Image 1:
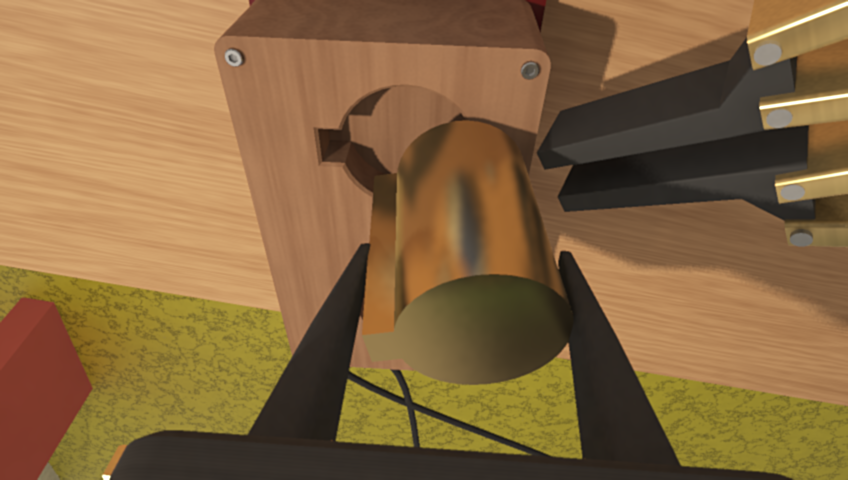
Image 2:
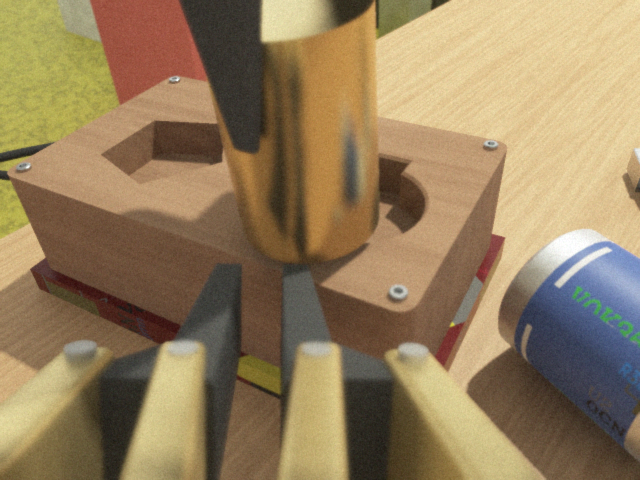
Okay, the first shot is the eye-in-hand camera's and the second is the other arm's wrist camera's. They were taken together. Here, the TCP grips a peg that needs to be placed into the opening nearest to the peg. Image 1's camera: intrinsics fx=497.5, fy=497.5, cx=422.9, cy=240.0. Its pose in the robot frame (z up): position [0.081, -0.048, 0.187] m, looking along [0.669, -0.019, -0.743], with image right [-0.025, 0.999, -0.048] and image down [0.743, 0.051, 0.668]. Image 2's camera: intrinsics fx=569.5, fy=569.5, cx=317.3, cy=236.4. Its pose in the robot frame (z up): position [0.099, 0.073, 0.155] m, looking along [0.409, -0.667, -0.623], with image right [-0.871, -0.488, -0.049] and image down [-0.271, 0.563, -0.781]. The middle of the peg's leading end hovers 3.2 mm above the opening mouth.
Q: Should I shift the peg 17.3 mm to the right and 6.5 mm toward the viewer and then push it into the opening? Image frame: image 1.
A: Not yet. That move goes the wrong way. Swing the peg's back end 4 deg to the left, pivoting on its leading end. Twist it 10 deg clockwise, as seen from its back end. Move the peg 17.3 mm to the left and 6.5 mm toward the viewer. Then push it straight in.
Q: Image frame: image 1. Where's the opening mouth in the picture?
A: x=406, y=151
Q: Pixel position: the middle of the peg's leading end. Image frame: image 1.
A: x=460, y=178
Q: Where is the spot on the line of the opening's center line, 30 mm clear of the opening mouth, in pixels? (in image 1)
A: x=398, y=212
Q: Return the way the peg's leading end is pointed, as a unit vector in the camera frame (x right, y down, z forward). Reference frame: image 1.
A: [-0.03, -0.67, 0.74]
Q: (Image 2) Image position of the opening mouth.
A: x=357, y=198
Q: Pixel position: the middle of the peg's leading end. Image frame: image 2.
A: x=310, y=214
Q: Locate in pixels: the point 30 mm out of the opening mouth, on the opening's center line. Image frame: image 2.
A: x=357, y=109
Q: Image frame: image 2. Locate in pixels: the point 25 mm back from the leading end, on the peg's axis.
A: x=301, y=141
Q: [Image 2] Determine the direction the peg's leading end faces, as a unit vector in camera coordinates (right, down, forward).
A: [0.09, 0.74, 0.67]
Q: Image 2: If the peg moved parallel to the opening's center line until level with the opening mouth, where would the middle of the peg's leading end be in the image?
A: x=311, y=223
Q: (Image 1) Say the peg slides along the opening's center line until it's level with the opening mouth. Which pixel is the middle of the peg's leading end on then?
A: x=460, y=172
